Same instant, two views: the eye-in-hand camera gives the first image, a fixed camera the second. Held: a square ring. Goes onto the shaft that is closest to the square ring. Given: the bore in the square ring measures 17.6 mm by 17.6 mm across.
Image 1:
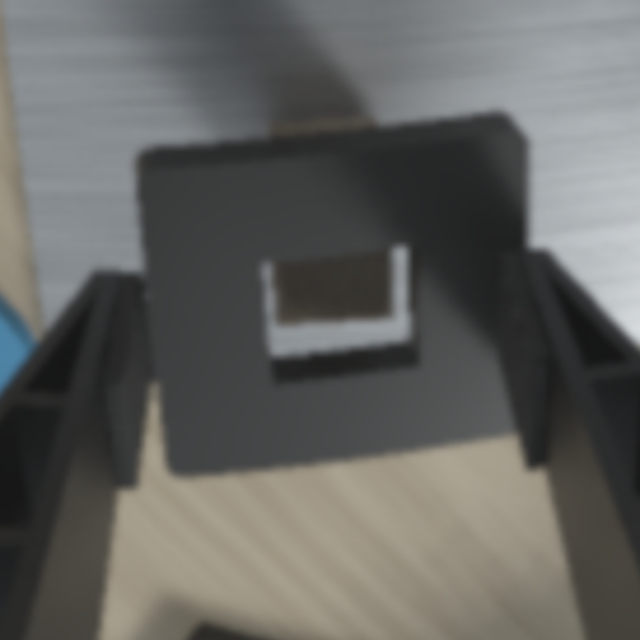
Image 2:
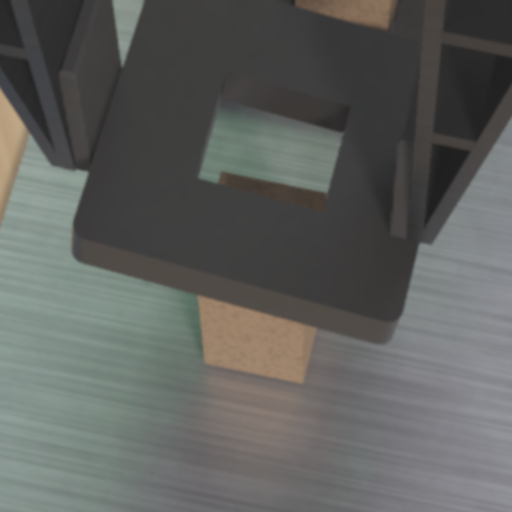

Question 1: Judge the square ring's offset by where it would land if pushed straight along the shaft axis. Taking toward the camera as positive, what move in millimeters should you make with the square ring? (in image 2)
4.0 mm
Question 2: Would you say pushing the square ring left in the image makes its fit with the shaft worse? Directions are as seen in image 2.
No
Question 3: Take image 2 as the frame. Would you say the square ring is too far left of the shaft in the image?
No
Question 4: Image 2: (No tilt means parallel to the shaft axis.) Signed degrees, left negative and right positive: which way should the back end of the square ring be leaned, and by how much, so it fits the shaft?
-8°
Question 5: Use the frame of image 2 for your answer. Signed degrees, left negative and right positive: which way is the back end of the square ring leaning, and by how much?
+8°
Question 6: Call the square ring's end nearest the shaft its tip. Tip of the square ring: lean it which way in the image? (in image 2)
Right
